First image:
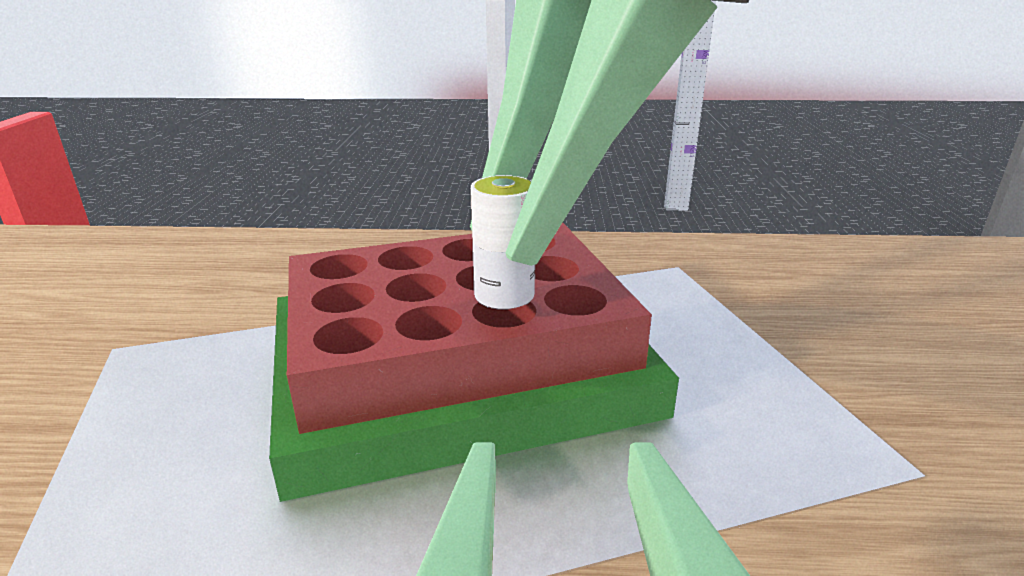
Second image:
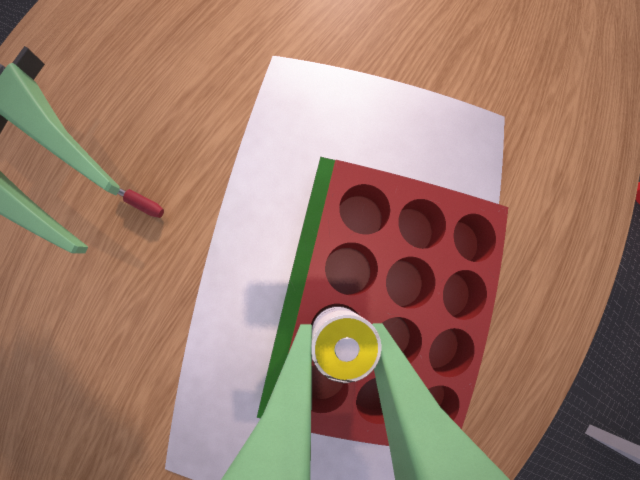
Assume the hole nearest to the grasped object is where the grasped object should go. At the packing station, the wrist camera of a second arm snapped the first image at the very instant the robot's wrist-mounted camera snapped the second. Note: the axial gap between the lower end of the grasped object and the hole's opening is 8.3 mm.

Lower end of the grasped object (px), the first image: (504, 294)
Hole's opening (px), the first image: (504, 310)
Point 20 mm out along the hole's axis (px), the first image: (503, 270)
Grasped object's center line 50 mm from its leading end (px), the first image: (503, 184)
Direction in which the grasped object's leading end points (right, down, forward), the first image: [0.00, 0.88, 0.47]
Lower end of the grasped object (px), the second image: (337, 332)
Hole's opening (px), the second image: (337, 330)
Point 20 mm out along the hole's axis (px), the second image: (339, 335)
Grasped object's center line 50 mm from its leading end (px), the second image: (346, 349)
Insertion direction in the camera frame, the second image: [0.00, 0.13, 0.99]
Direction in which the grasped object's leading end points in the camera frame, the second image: [0.00, 0.13, 0.99]
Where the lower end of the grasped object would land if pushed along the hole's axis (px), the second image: (336, 330)
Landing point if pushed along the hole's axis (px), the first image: (504, 310)

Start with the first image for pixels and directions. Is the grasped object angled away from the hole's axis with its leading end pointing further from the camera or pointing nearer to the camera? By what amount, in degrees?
0 degrees
